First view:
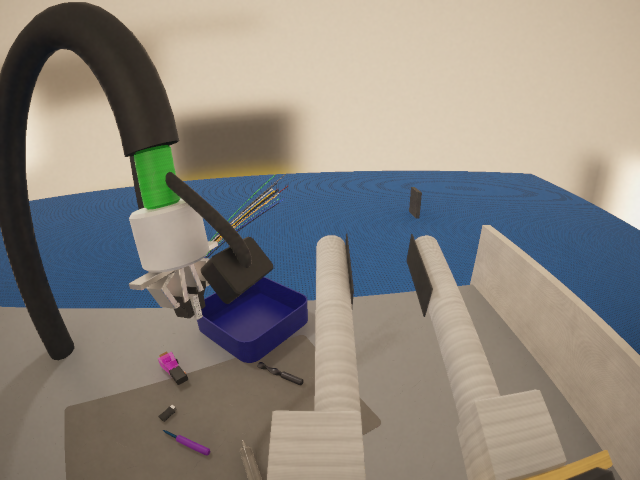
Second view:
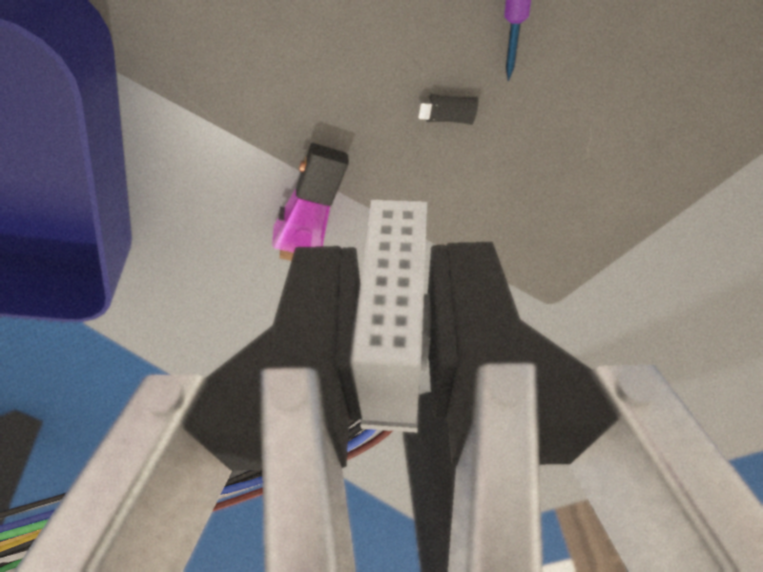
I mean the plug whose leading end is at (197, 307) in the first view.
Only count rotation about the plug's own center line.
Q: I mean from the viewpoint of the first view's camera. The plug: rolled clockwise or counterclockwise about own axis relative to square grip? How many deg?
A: Clockwise, 5.0°
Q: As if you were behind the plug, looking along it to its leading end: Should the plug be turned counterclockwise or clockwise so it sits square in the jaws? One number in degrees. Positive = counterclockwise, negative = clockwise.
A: -5.0
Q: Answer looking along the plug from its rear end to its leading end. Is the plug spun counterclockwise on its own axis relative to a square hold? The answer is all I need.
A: Yes
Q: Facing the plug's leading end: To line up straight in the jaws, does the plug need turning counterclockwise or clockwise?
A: Counterclockwise
